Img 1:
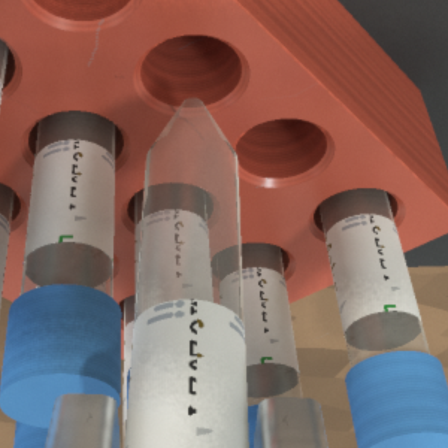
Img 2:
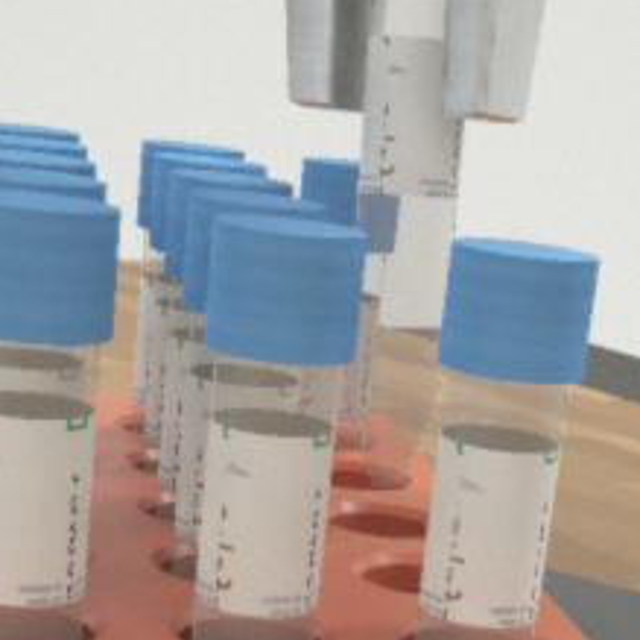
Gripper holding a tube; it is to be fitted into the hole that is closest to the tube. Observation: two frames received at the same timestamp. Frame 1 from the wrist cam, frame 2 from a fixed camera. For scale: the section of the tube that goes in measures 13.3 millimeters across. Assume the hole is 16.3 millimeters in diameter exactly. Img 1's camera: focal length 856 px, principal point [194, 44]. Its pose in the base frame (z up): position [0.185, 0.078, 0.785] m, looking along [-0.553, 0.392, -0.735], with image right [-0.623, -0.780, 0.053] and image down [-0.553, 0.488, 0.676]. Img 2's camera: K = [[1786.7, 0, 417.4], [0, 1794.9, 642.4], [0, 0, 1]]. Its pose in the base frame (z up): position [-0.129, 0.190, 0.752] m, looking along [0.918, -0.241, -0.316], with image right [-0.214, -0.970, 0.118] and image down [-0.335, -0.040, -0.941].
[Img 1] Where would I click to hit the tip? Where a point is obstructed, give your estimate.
[192, 105]
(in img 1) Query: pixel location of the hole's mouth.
[191, 77]
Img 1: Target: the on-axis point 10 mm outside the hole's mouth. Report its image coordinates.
[195, 124]
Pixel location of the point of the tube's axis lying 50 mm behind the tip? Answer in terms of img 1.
[187, 420]
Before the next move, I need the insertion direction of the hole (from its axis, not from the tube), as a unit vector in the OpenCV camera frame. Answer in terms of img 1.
[-0.05, -0.68, 0.74]
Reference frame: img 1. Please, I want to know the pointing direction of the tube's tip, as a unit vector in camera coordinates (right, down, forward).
[0.01, -0.64, 0.77]
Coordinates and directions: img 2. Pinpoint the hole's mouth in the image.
[385, 520]
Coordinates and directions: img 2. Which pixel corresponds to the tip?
[385, 486]
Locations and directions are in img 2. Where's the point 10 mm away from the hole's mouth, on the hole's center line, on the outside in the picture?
[393, 450]
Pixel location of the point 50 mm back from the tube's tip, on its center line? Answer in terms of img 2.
[414, 110]
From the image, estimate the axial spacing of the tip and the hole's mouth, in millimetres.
5 mm
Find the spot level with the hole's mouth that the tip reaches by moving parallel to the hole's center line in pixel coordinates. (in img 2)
[381, 521]
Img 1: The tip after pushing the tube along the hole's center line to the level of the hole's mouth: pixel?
[191, 82]
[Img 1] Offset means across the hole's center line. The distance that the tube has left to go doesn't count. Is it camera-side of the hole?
No.
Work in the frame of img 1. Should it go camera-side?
Yes.
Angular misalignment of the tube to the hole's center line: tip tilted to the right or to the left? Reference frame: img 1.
right
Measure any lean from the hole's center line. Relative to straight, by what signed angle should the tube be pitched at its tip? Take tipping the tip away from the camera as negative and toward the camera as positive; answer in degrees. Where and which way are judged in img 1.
+3°
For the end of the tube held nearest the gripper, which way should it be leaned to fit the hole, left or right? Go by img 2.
right
